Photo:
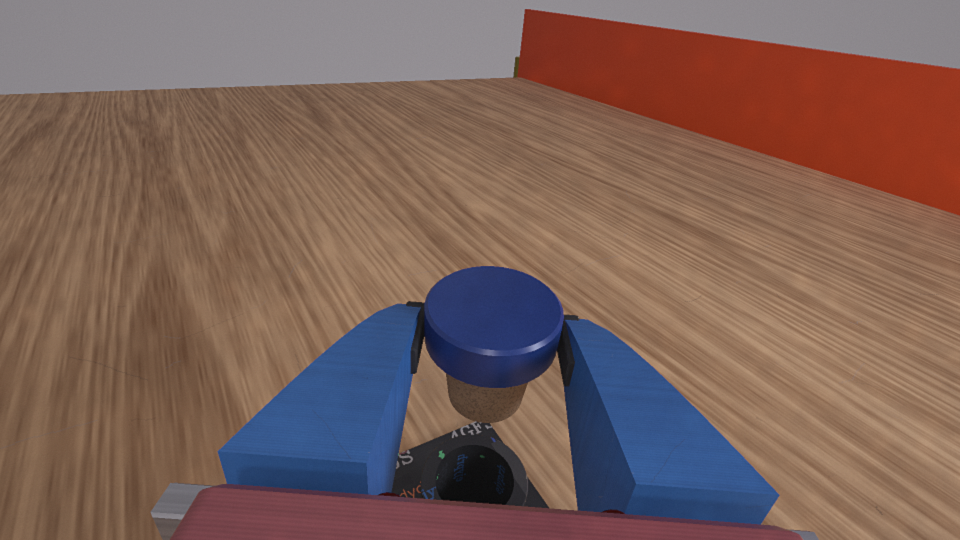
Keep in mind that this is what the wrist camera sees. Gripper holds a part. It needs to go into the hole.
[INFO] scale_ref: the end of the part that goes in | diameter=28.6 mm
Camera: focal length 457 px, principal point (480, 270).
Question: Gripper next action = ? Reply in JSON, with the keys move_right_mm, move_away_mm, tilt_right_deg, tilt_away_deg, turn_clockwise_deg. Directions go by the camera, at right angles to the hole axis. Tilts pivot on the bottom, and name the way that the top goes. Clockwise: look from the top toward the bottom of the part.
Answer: {"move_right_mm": -0.3, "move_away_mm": -6.3, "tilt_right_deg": 0, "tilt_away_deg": 3, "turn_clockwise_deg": 0}

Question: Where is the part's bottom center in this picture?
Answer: (485, 392)

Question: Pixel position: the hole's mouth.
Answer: (474, 478)

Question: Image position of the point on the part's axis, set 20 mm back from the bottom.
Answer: (489, 348)

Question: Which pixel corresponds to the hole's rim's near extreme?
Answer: (470, 517)

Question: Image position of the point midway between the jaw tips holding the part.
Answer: (491, 319)

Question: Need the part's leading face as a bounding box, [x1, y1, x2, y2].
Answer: [448, 364, 522, 423]

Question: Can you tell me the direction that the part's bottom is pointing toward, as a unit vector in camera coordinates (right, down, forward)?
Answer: [-0.06, 0.82, 0.57]

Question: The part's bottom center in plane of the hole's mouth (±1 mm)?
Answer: no

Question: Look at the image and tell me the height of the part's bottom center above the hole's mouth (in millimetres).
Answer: 38.4

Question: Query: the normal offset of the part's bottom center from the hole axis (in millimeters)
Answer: 6.3
